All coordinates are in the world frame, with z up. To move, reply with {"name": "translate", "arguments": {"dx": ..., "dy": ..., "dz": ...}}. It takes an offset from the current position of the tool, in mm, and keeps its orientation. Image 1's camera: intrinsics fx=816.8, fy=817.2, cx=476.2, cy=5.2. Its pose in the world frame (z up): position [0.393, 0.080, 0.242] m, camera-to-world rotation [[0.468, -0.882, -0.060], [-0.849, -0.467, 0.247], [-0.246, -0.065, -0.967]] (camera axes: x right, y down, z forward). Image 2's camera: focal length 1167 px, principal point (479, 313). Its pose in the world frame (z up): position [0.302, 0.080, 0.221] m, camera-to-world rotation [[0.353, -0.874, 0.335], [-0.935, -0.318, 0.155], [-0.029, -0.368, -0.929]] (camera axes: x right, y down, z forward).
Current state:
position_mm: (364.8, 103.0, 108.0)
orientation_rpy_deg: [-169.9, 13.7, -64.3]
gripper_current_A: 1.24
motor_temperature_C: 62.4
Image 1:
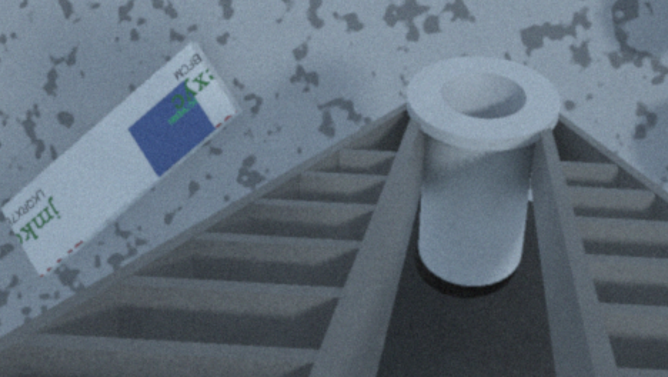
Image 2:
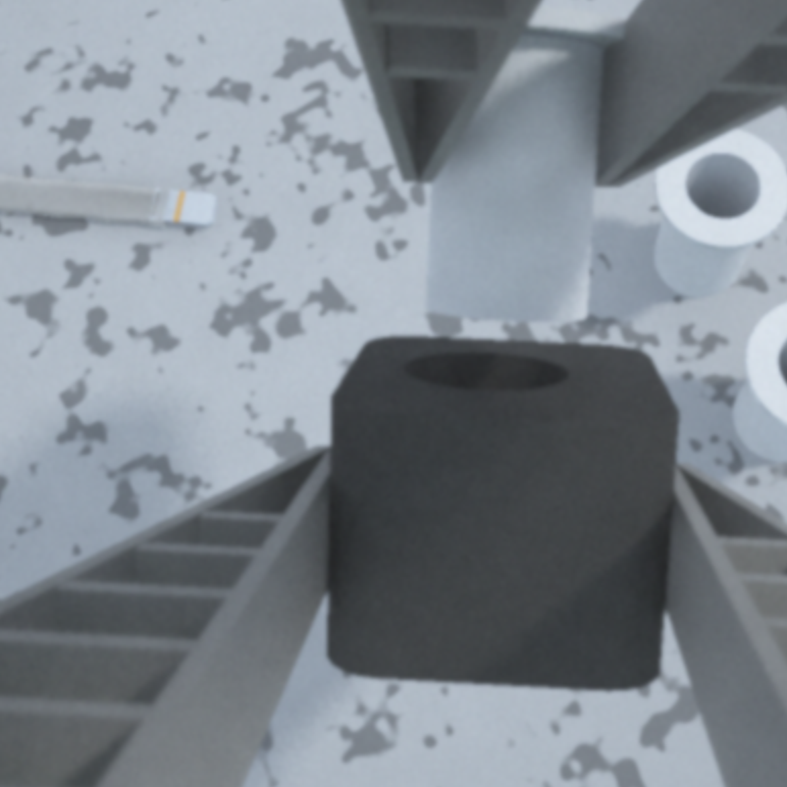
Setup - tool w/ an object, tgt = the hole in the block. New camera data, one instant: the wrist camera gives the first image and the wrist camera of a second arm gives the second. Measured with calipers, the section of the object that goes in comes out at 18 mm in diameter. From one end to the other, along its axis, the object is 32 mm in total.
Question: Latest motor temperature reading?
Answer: 62.4 C

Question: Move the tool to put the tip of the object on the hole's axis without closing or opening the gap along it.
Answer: {"name": "translate", "arguments": {"dx": 1.8, "dy": 2.8, "dz": -4.1}}
